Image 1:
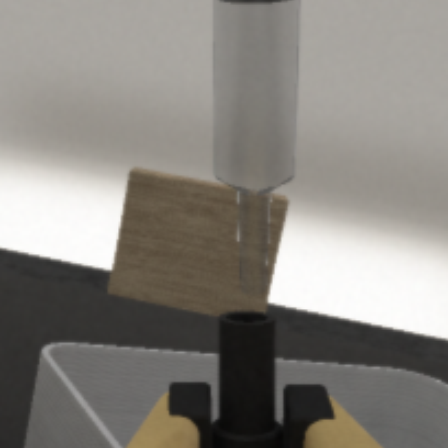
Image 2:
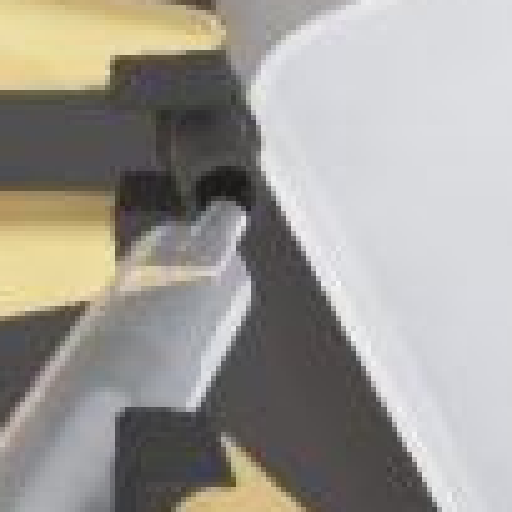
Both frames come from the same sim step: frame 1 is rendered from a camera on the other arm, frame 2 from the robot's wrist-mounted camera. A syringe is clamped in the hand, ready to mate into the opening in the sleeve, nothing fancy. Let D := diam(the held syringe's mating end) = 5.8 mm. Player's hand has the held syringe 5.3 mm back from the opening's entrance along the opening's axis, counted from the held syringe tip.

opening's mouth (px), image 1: (246,317)
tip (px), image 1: (253,289)
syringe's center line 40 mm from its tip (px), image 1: (255,70)
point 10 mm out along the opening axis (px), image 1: (247,262)
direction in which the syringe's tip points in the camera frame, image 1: [0.05, 0.92, 0.39]
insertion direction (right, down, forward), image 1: [0.02, 0.99, 0.12]
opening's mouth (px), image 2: (225,194)
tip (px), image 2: (225,218)
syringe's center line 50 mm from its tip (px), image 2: (125,383)
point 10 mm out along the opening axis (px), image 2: (234,222)
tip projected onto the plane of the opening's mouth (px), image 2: (221,203)
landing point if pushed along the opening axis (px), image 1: (253,318)
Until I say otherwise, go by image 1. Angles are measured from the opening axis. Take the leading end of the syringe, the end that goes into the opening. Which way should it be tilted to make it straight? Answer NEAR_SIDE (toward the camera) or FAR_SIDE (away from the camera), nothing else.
NEAR_SIDE
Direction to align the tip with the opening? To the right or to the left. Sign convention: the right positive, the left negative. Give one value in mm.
-1
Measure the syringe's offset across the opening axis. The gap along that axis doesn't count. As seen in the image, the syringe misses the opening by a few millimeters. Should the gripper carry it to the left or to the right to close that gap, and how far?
To the left, 1 mm
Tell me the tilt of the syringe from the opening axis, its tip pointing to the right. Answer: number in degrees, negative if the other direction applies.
0
